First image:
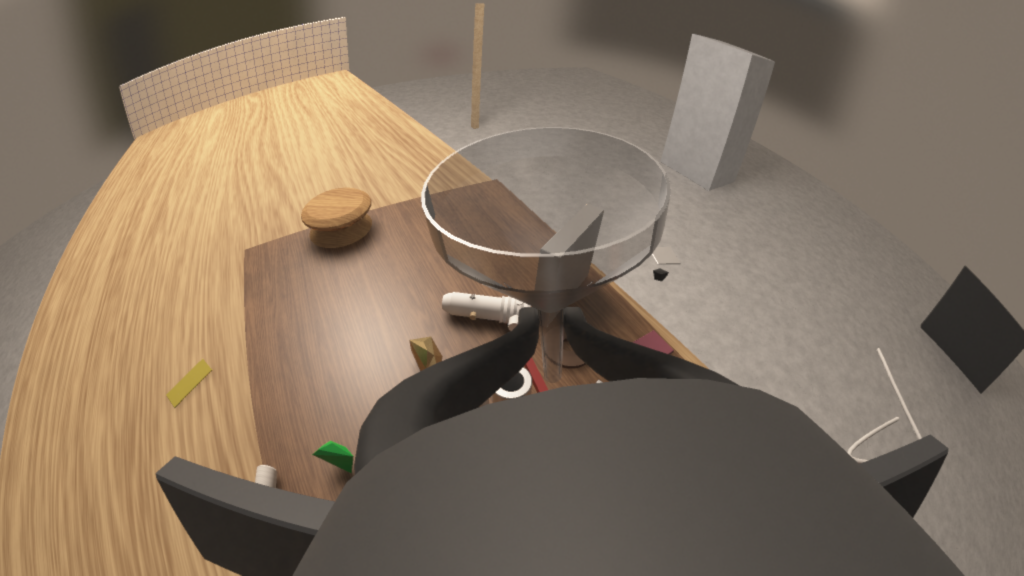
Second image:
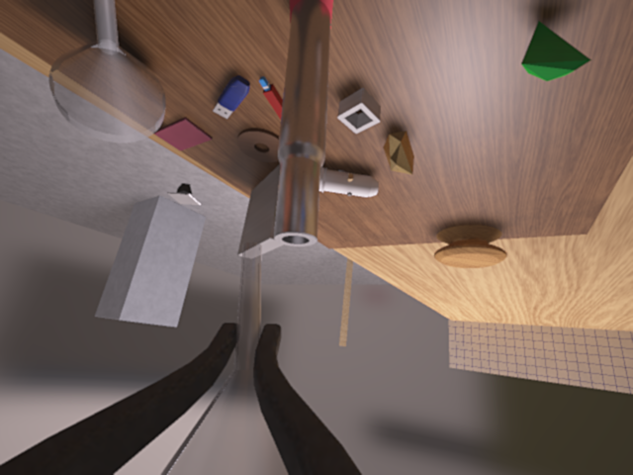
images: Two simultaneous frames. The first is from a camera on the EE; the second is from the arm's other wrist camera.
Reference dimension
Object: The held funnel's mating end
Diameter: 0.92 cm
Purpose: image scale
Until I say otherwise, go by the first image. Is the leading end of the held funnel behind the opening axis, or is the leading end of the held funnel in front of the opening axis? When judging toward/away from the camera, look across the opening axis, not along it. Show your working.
The first image: tip at [552, 375], opening at [511, 380]
The second image: tip at [252, 245], opening at [295, 240]
Let g be the gap along the axis, d the offset away from the first image's camera, and s the offset to the right in the first image
s ≈ 17.4 mm
In the first image it looks 1.6 mm out along the axis: 0.54 g + 0.84 d - 0.08 s = 1.6
In the second image it looks 3.3 mm out along the axis: 0.95 g + 0.31 d + 0.01 s = 3.3
Solving: g = 2.7 mm, d = 1.8 mm
So: behind
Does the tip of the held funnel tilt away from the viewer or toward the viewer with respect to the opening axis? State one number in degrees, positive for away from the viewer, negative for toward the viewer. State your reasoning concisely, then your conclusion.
If it were straight, the held funnel would be seen about 34° from end-on
It's seen about 31° from end-on
Its rear end leans 34 - 31 = 3° toward the viewer, so its tip points away from the viewer
So: 3
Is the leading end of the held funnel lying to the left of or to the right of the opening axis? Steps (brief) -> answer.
Tip at [552, 375], opening at [511, 380]
Gap along the axis ≈ 2.8 mm
Pushed straight in, it lands at [552, 379]
Its miss has a component of 41.2 px to the right
Scale that way ≈ 2.37 px/mm
Offset = 41.2 / 2.37 = 17.4 mm
So: right
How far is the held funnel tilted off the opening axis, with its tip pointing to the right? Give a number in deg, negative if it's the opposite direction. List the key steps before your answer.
Tip at [552, 375]
50 mm back along its center line: [550, 294]
If it were straight, that would be at [562, 288]
The difference has a component of 12.6 px to the left
At about 3.11 px/mm, that's 12.6 / 3.11 = 4.1 mm
Its rear end leans asin(4.1 / 50) = 5° that way, so its tip points to the right
So: 5
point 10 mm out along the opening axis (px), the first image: [510, 367]
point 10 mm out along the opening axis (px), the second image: [293, 264]
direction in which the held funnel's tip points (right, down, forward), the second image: [-0.04, -0.93, 0.37]
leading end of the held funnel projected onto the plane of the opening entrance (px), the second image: [253, 238]
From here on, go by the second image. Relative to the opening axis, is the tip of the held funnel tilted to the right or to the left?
left
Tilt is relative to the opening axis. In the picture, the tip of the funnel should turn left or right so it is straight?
right
